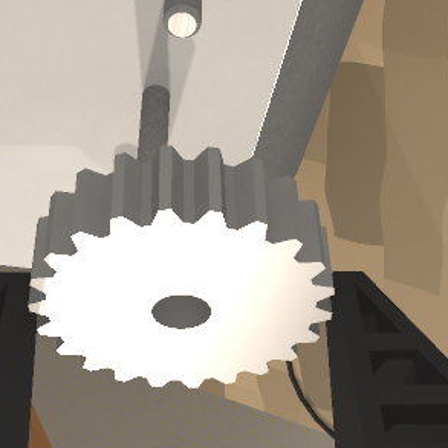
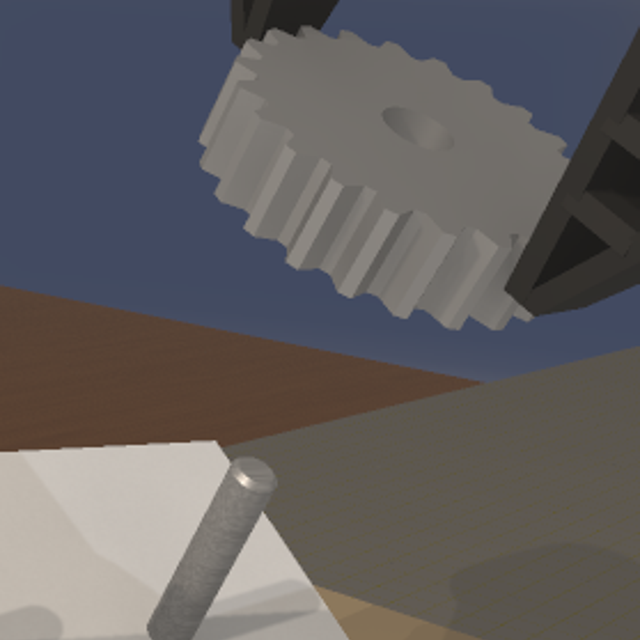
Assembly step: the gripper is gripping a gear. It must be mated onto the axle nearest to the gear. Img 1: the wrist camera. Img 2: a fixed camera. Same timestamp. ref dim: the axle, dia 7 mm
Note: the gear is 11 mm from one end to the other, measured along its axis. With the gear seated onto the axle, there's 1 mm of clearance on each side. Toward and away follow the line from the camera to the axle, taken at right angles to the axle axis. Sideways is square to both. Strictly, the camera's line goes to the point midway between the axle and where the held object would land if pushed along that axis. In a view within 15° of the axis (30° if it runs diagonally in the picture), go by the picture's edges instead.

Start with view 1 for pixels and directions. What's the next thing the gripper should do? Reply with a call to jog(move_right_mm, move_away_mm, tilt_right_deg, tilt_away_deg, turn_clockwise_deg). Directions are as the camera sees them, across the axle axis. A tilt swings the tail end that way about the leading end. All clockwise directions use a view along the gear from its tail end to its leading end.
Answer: jog(-1.4, -6.4, -2, 0, 0)
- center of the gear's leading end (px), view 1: (181, 252)
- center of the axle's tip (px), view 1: (182, 25)
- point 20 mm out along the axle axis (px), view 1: (178, 100)
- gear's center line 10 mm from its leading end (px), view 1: (181, 304)
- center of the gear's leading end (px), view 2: (373, 206)
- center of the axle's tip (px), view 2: (256, 470)
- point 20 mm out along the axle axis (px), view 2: (313, 363)
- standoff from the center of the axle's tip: 47.3 mm
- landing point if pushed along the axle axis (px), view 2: (227, 483)
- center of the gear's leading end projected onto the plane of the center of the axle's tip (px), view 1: (188, 55)
